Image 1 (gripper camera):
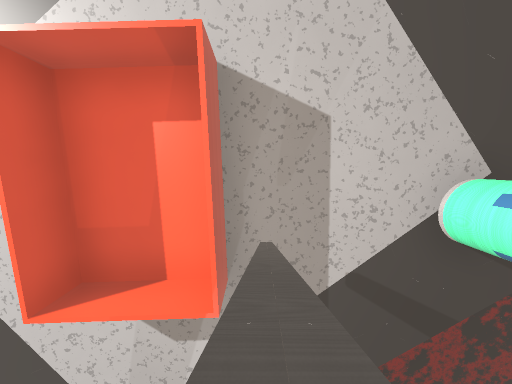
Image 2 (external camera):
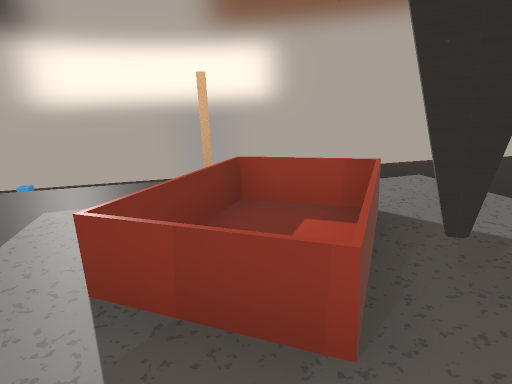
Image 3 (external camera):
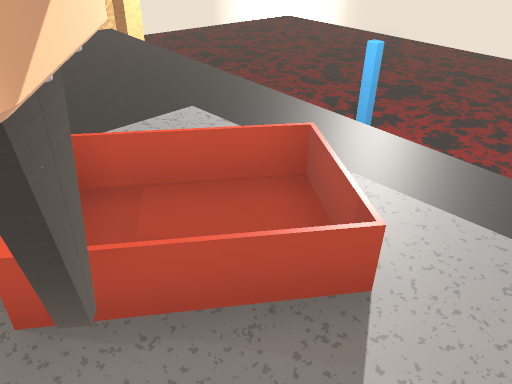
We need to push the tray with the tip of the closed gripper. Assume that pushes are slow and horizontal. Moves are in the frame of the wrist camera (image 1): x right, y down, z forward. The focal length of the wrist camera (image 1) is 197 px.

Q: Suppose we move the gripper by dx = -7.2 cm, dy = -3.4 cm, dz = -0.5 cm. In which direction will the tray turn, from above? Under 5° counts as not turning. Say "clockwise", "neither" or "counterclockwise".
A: neither

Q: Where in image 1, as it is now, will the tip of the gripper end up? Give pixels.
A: (172, 207)

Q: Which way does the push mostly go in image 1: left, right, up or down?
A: left

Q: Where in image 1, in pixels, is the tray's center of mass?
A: (134, 181)
